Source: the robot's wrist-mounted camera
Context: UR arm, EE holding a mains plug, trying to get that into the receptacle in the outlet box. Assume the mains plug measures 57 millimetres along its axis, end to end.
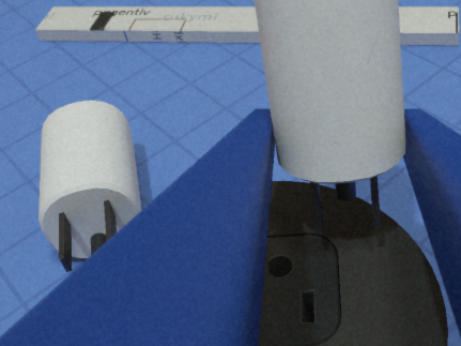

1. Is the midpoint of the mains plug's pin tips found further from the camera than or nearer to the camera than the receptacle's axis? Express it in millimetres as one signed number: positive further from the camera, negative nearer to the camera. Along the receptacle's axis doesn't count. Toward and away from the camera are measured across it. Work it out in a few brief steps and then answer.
Tip at (347, 210), receptacle at (279, 287)
Gap along the axis ≈ 7.2 mm
Pushed straight in, it lands at (349, 231)
Its miss has a component of 44.6 px further from the camera
Scale that way ≈ 3.6 px/mm
Offset = 44.6 / 3.6 = 12.4 mm
=> 12.4
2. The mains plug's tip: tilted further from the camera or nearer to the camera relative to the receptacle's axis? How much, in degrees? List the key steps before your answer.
If it were straight, the mains plug would be seen about 41° from end-on
It's seen about 55° from end-on
Its back end leans 55 - 41 = 14° further from the camera, so its tip points nearer to the camera
=> 14° nearer
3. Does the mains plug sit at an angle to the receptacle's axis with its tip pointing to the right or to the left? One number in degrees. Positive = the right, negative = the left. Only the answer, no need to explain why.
-1
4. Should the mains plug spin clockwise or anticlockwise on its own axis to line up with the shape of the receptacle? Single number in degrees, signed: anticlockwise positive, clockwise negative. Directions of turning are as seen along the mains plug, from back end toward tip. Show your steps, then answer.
Across its tip, its midline runs from (316, 213) to (378, 208)
Matched to the receptacle, that would run from (316, 213) to (378, 208)
So it's rolled about 0°
=> 0
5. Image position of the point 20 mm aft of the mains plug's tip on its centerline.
(339, 134)
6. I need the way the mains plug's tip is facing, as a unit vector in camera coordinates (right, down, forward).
[0.11, 0.90, 0.43]
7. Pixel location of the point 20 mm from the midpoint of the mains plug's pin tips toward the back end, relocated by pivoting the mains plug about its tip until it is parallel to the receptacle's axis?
(341, 148)
